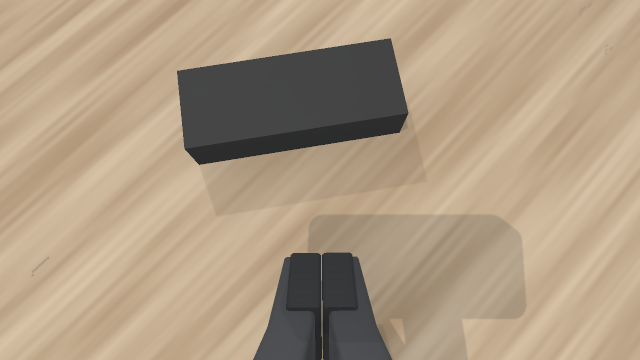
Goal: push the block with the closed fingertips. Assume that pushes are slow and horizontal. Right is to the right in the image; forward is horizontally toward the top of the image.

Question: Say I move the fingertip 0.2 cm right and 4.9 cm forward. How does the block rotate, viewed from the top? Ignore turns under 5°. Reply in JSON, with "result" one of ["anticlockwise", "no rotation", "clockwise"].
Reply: {"result": "anticlockwise"}
